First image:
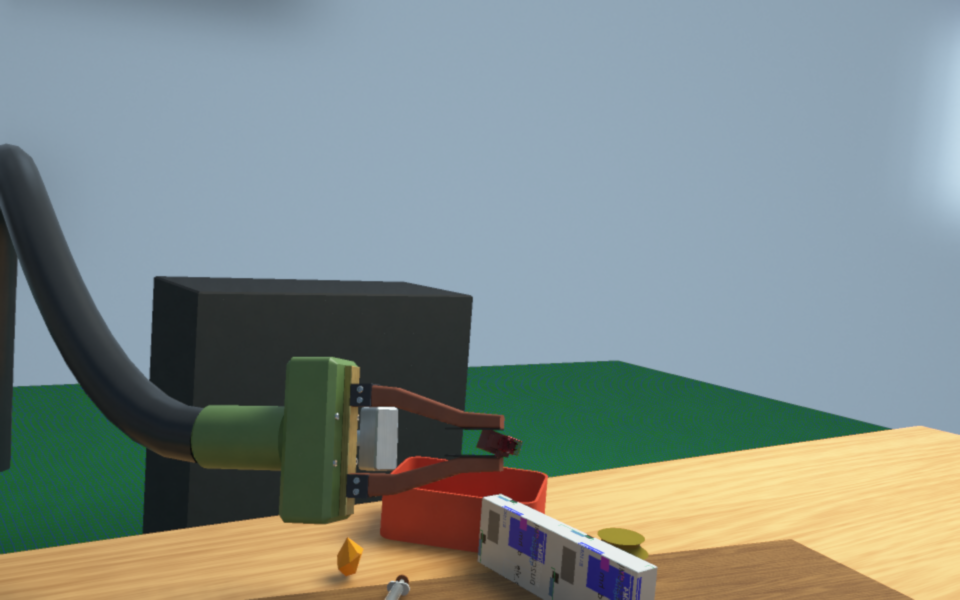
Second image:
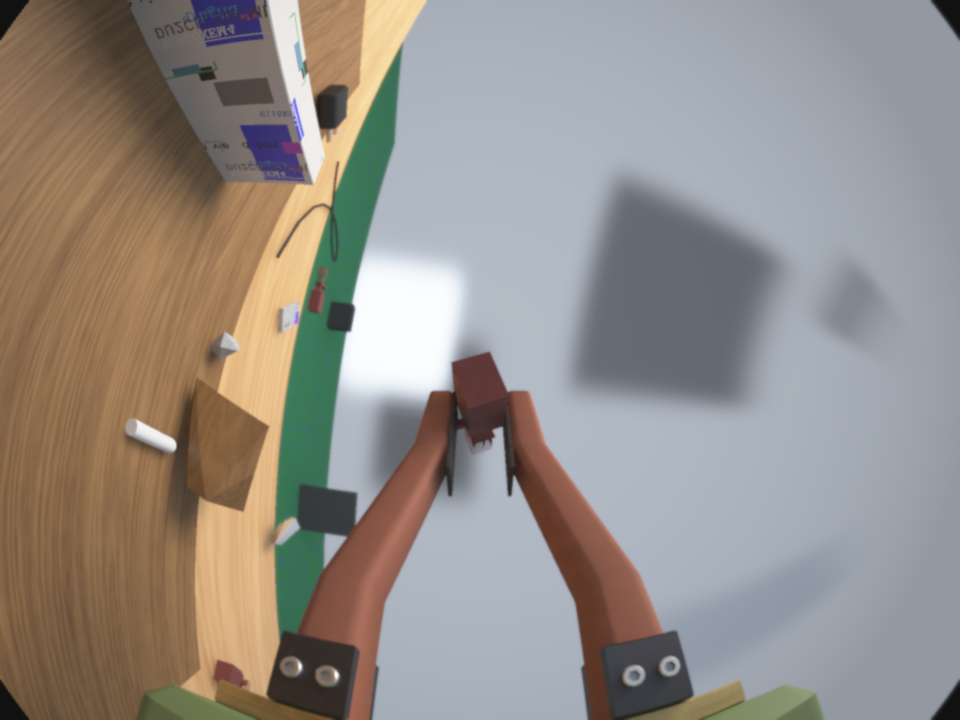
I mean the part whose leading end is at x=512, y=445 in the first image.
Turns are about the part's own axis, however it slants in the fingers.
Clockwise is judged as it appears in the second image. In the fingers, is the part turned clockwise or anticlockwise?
Anticlockwise
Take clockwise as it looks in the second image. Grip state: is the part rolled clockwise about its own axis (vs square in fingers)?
No
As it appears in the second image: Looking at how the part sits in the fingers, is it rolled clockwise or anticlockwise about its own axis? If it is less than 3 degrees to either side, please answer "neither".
Anticlockwise
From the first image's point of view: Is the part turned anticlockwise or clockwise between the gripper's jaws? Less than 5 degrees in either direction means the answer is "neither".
Clockwise
